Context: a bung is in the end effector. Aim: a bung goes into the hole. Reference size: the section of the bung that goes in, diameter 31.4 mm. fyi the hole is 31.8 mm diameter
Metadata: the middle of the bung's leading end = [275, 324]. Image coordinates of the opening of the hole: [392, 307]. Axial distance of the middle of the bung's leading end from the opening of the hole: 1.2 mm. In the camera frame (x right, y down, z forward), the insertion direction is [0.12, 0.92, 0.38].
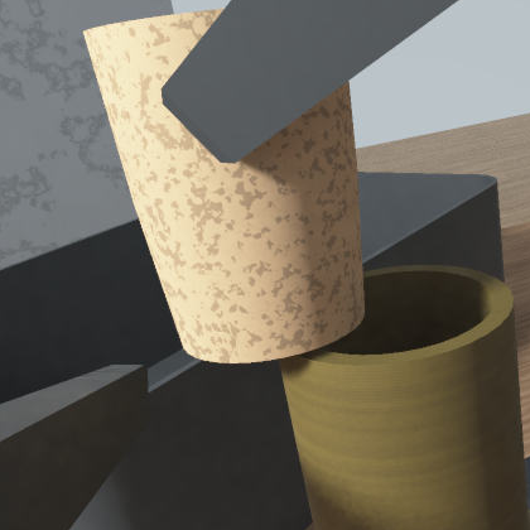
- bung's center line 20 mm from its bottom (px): [250, 195]
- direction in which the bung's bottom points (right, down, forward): [0.12, 0.94, 0.33]
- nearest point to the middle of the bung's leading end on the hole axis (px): [391, 300]
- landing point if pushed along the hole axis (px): [276, 331]

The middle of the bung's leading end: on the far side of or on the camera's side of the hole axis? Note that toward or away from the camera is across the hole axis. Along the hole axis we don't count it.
camera's side

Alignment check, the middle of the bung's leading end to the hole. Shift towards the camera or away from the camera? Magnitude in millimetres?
1.2 mm away

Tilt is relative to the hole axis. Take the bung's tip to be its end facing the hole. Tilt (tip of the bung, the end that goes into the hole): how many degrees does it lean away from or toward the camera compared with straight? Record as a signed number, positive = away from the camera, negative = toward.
-3°

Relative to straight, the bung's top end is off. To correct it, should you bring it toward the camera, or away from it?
toward
